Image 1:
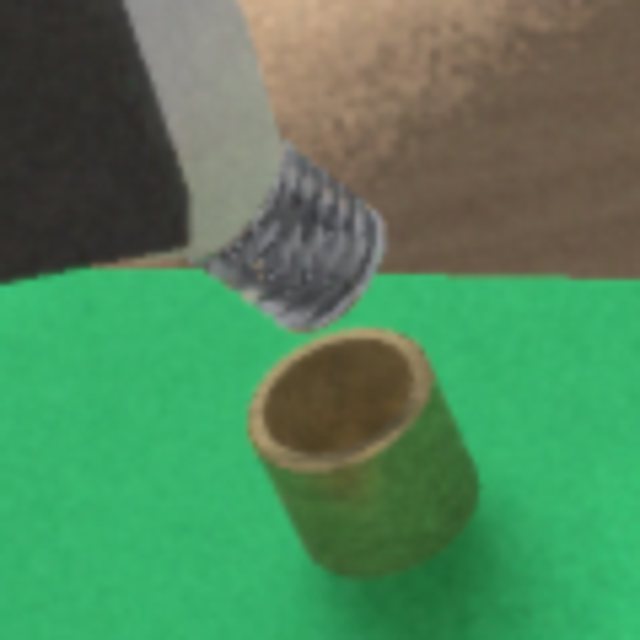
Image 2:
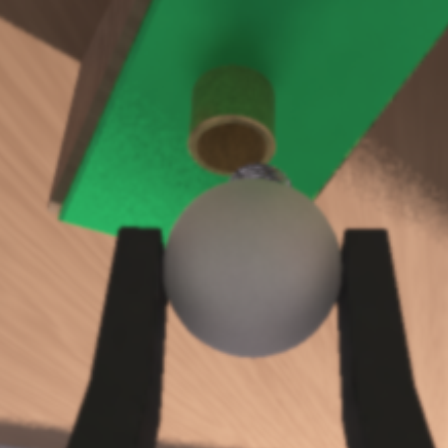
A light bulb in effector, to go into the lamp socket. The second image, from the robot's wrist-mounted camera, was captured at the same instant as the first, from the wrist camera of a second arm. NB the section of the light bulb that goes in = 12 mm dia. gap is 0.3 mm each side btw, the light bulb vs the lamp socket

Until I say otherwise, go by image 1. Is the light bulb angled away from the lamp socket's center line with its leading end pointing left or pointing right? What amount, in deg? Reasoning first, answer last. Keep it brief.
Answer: Leading end at (334, 272)
10 mm back along its center line: (244, 205)
If it were straight, that would be at (292, 178)
The difference has a component of 54.7 px left
At about 13.11 px/mm, that's 54.7 / 13.11 = 4.2 mm
Its tail end leans asin(4.2 / 10) = 25° that way, so its leading end points right
Answer: right, 25 deg
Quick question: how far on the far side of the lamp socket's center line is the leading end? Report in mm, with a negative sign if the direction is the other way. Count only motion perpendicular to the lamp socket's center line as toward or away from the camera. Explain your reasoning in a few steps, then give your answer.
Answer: Image 1: leading end at (334, 272), lamp socket at (337, 394)
Image 2: leading end at (259, 192), lamp socket at (231, 148)
Let g be the gap along the axis, d the offset away from image 1's camera, and s the offset to the right in image 1
s ≈ 3.8 mm
In image 1 it looks 8.7 mm out along the axis: 0.76 g + 0.65 d - 0.01 s = 8.7
In image 2 it looks 5.1 mm across the axis (right is positive): 0.96 d + 0.29 s = 5.1
Solving: g = 7.9 mm, d = 4.2 mm
Answer: 4.2
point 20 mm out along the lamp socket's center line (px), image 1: (250, 210)
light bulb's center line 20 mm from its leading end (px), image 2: (254, 245)
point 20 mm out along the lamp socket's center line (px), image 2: (228, 237)
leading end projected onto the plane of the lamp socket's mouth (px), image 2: (259, 159)
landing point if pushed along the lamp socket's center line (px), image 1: (367, 343)
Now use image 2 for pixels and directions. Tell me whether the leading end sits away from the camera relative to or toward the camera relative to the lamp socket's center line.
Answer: away
